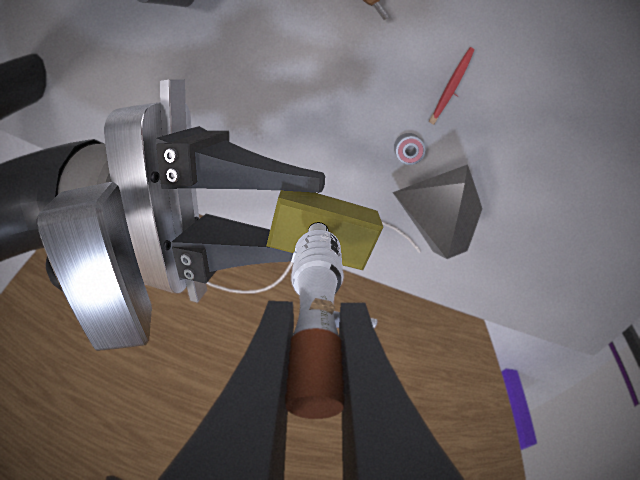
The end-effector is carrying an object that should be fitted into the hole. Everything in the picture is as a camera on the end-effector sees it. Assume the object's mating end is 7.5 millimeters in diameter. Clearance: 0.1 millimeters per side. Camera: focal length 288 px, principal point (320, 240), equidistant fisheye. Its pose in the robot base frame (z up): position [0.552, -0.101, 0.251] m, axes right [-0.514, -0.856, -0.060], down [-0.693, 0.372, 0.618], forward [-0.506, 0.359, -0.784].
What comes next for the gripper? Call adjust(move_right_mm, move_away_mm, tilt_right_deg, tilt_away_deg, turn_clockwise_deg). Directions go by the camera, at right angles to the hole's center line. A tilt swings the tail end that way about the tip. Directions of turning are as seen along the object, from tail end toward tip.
adjust(0.0, 0.0, 0, 0, 0)

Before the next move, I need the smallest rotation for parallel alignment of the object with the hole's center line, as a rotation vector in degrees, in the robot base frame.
[0, 0, 0]

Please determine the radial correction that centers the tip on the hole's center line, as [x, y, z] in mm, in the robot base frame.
[0.0, 0.0, 0.0]

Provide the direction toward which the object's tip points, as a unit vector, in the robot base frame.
[-0.07, 0.11, -0.99]

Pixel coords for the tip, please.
(318, 231)

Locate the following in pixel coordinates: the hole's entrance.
(318, 231)

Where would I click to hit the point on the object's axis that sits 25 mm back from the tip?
(317, 272)

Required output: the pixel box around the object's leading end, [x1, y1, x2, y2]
[308, 222, 328, 240]

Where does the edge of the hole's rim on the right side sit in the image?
(328, 231)

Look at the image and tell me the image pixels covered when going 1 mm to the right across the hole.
2.7

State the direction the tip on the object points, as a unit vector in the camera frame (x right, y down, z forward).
[0.01, -0.52, 0.85]

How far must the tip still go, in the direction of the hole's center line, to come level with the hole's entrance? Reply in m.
0.000 m

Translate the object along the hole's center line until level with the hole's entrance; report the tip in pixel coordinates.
(318, 231)
